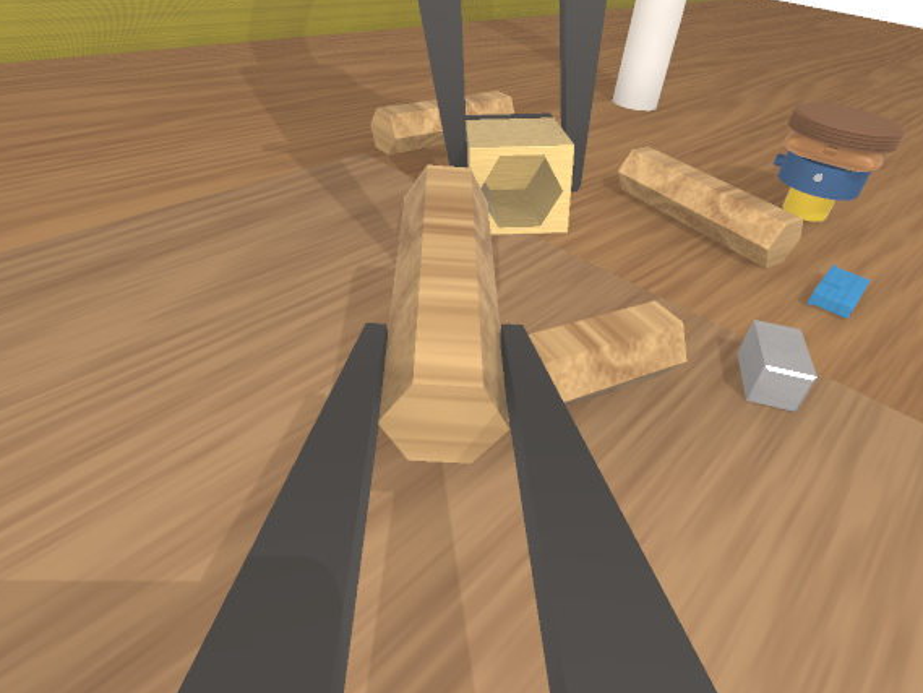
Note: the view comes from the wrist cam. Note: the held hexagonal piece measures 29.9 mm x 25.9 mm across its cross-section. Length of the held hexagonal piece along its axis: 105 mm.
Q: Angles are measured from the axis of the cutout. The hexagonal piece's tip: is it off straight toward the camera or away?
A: Toward, by 9°.
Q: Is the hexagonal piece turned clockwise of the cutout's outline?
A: Yes.
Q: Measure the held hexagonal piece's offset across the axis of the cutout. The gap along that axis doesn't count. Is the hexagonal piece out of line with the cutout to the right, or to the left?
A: left
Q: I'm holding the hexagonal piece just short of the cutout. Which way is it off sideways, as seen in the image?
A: Left.
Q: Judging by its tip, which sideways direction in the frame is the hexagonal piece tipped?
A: Right
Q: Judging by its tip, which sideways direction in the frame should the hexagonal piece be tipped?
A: Left
